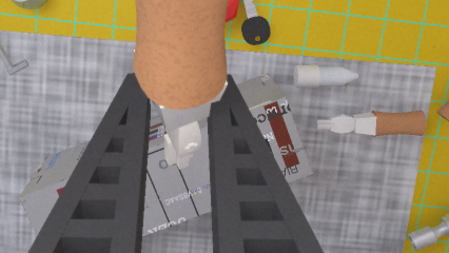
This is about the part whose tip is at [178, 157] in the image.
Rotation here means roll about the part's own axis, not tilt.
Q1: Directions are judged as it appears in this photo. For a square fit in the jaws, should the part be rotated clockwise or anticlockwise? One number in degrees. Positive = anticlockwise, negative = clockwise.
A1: -24
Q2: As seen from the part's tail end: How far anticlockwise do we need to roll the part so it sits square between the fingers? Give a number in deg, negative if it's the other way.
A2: -24
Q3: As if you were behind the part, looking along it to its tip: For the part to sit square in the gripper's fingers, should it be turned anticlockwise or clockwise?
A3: Clockwise
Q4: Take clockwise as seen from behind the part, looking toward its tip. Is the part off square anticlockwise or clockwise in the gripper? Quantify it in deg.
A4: 24° anticlockwise
